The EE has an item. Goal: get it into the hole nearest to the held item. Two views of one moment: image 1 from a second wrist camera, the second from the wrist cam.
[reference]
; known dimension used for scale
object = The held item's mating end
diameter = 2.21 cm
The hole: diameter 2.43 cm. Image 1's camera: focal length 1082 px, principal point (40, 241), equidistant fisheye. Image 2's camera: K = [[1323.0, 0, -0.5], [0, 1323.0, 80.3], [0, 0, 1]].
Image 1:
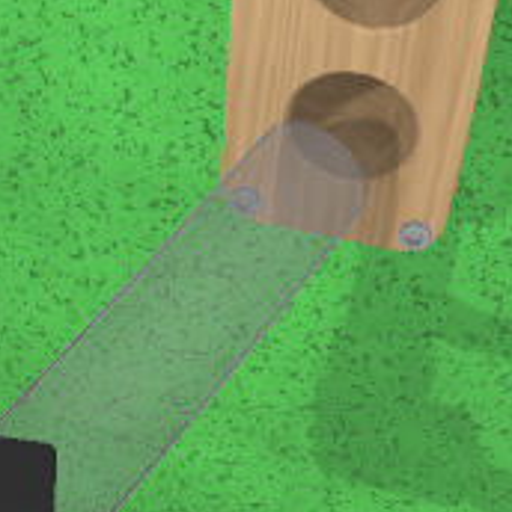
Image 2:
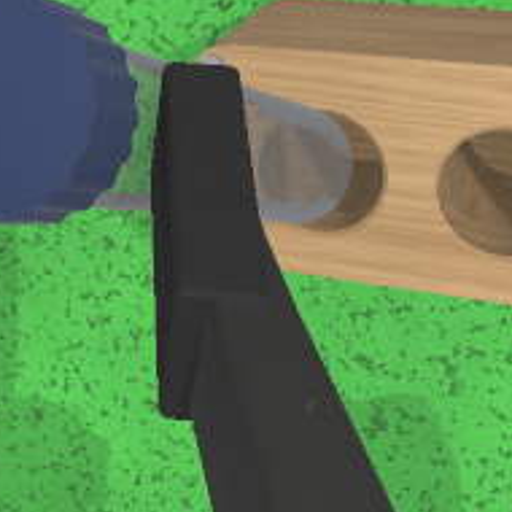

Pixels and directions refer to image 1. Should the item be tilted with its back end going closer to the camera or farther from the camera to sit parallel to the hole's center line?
closer
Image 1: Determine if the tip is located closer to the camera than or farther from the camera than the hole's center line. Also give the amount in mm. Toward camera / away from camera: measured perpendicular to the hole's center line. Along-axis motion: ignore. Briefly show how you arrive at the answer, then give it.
Image 1: tip at (316, 168), hole at (351, 130)
Image 2: tip at (295, 164), hole at (318, 173)
Let g be the gap along the axis, d the offset away from image 1's camera, and s the offset to the right in image 1
s ≈ -4.6 mm
In image 1 it looks 8.2 mm out along the axis: 0.59 g + 0.81 d + 0.02 s = 8.2
In image 2 it looks -4.4 mm across the axis (right is positive): -0.91 d + 0.42 s = -4.4
Solving: g = 10.3 mm, d = 2.7 mm
=> 2.7 mm farther
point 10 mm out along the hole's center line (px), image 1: (343, 162)
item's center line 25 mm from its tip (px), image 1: (240, 257)
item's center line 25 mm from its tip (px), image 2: (247, 154)
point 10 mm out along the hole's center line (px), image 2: (307, 189)
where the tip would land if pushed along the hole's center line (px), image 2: (307, 148)
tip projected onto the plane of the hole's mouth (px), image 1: (325, 135)
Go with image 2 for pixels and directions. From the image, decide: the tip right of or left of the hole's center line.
left
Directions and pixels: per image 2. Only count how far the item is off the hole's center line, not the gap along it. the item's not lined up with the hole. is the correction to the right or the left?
to the right
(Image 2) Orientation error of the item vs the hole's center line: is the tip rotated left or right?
right
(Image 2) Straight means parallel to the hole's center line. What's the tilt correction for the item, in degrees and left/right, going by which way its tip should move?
8° left
